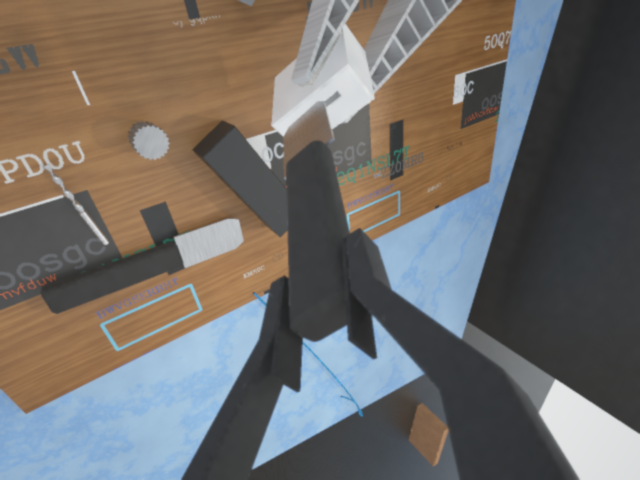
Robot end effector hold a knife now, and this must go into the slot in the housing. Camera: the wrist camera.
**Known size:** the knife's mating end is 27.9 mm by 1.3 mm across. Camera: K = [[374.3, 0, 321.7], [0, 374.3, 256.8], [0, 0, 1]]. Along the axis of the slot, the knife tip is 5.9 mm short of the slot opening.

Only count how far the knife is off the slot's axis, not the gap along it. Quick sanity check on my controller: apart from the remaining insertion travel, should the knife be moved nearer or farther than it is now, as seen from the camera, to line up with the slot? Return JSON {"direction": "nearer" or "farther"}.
{"direction": "farther"}
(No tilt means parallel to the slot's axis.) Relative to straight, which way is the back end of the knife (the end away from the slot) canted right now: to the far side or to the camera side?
Camera side
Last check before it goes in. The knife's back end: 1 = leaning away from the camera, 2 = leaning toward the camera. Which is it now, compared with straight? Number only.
2
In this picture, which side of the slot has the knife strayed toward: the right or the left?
It has strayed toward the left.
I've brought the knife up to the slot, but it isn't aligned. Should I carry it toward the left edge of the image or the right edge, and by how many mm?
The right edge, 8 mm
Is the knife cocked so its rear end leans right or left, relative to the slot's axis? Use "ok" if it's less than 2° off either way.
right
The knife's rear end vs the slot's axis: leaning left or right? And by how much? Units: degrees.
right, 3°
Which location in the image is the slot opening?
[317, 111]
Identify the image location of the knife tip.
[303, 114]
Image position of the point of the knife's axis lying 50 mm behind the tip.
[308, 158]
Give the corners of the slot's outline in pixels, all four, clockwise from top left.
[294, 124], [337, 92], [341, 96], [299, 129]
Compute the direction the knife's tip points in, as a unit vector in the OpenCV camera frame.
[-0.08, -0.66, 0.75]
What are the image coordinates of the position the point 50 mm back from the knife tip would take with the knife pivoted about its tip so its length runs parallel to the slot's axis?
[303, 179]
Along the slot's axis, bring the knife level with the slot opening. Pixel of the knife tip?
[303, 108]
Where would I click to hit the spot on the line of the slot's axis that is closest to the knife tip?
[317, 117]
